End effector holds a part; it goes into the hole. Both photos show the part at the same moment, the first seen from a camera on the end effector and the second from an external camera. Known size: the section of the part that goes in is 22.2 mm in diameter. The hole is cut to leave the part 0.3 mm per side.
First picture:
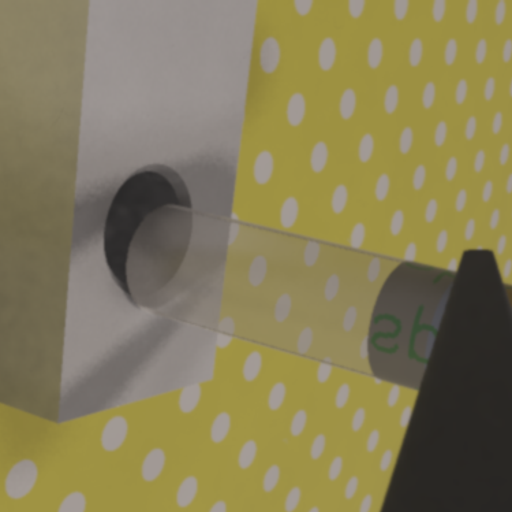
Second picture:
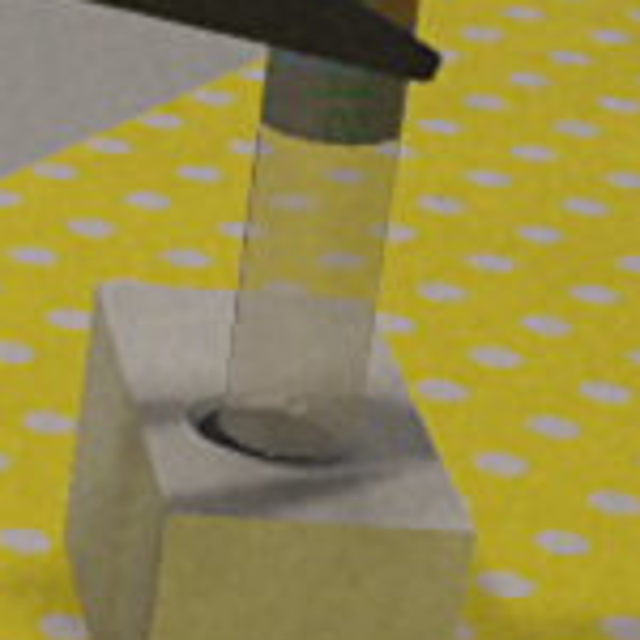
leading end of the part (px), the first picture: (160, 258)
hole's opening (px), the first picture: (150, 231)
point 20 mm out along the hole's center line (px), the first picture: (234, 253)
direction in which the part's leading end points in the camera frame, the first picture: [-0.90, -0.26, 0.35]
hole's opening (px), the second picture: (267, 426)
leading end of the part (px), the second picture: (287, 433)
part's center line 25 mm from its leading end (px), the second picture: (307, 291)
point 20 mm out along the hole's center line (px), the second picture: (284, 314)
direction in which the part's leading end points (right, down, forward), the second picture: [-0.04, 0.92, 0.40]
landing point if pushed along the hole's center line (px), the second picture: (286, 441)
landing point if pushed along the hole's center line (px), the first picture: (155, 257)

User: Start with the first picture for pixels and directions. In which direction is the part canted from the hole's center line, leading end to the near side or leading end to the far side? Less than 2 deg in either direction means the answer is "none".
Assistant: none

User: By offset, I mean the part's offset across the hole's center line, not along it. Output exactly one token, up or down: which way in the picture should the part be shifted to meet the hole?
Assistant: up

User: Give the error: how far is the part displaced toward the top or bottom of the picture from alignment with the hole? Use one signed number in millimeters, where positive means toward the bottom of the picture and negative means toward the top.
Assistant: +4.8 mm

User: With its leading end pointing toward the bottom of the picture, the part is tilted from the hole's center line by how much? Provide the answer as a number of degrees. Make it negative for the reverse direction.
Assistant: 1

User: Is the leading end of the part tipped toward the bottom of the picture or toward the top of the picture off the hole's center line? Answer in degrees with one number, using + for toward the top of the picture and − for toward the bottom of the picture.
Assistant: -1

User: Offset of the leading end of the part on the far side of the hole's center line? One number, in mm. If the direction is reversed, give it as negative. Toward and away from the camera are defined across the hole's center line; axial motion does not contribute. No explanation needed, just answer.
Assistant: 3.5
